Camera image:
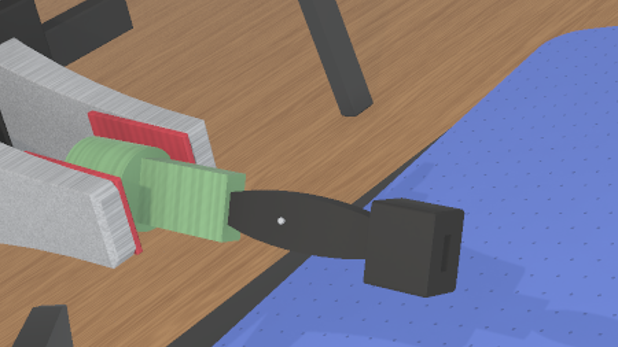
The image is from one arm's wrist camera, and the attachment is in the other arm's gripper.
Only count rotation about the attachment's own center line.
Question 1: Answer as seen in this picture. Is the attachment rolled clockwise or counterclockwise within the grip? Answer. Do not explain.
Clockwise
